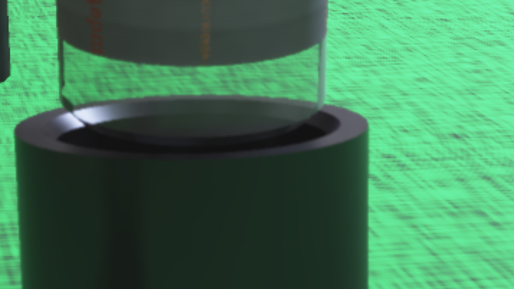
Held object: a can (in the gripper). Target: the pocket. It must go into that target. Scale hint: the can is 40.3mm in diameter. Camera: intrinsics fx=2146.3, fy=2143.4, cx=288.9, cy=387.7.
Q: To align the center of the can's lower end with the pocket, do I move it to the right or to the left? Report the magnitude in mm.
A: left, 0.2 mm

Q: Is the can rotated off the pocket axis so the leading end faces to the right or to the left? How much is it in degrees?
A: left, 1°

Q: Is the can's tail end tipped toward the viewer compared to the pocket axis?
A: yes

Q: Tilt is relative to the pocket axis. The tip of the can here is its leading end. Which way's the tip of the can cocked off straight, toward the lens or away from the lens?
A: Away
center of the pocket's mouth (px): (191, 124)
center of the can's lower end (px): (192, 107)
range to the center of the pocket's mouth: 33.0 cm
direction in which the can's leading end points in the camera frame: [-0.01, 0.90, 0.43]
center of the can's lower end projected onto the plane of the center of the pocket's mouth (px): (193, 124)
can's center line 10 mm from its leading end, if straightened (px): (191, 41)
